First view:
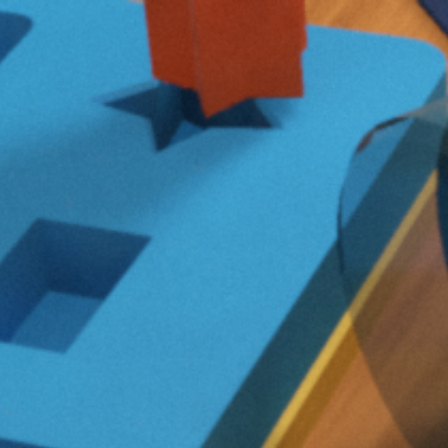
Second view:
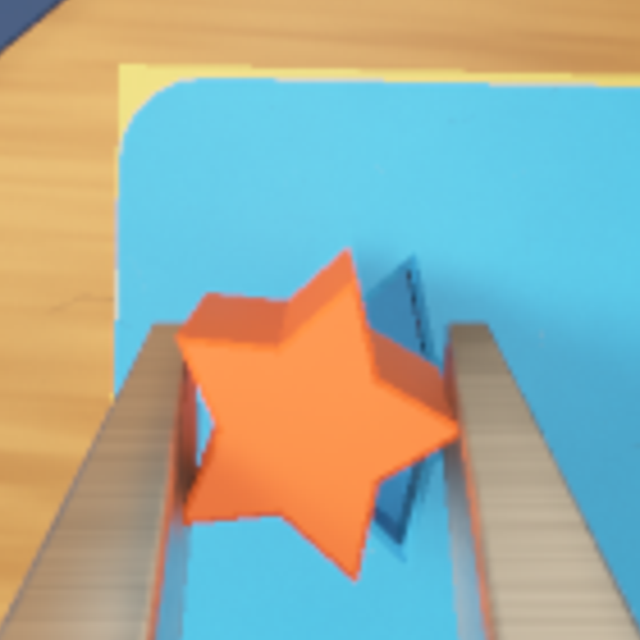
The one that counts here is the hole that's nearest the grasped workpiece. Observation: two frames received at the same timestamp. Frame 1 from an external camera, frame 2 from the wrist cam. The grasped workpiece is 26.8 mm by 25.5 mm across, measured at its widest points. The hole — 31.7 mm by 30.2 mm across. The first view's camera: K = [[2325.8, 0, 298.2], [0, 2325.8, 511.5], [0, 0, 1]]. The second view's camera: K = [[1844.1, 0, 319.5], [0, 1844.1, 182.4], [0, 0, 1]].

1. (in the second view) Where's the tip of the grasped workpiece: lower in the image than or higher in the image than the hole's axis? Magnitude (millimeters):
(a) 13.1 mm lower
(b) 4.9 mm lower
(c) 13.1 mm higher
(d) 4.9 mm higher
d
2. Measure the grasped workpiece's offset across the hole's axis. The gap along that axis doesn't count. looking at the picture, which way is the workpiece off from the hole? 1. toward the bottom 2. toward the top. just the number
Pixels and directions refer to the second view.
2
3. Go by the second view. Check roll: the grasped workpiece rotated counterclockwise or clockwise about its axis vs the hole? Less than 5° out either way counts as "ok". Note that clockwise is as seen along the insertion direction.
ok
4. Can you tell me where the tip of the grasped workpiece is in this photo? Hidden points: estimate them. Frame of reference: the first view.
[237, 77]
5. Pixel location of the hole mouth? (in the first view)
[197, 96]
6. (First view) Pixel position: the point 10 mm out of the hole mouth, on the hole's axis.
[192, 42]
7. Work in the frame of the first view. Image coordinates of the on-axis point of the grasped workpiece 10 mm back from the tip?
[232, 22]
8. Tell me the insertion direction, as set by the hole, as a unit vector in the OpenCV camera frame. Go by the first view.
[0.06, 0.76, 0.64]
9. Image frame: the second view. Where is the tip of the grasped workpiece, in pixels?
[309, 366]
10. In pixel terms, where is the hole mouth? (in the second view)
[360, 408]
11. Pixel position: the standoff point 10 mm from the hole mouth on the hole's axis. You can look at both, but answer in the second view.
[362, 422]
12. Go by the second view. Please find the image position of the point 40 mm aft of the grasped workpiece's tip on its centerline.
[307, 422]
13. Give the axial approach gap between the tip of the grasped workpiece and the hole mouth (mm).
1.2 mm
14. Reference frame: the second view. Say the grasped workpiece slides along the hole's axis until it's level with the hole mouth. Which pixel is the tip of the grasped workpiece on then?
[309, 364]
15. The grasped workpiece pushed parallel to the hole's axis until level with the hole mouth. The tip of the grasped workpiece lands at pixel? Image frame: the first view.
[238, 83]
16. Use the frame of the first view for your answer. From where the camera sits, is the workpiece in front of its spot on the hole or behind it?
behind
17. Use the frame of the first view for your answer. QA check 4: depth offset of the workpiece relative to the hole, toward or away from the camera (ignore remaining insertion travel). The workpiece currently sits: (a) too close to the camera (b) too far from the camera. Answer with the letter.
b
